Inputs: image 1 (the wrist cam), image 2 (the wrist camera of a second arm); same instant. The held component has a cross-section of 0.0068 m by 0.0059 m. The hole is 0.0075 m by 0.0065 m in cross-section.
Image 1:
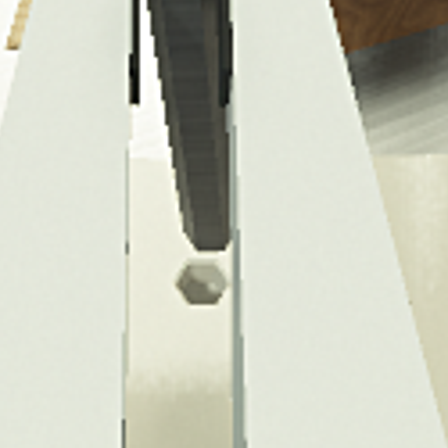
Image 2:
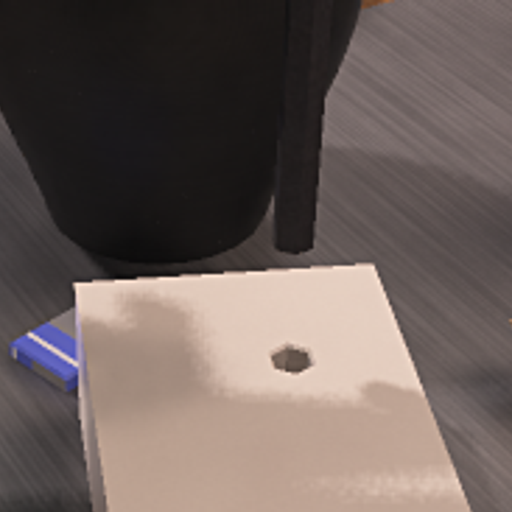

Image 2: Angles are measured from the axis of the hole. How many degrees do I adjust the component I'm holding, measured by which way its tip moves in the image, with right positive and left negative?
-2°
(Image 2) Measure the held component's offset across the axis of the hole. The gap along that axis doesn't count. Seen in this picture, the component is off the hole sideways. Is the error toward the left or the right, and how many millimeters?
Toward the left, 1.7 mm
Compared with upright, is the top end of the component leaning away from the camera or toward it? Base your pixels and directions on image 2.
away
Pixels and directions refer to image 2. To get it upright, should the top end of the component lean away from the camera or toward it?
toward
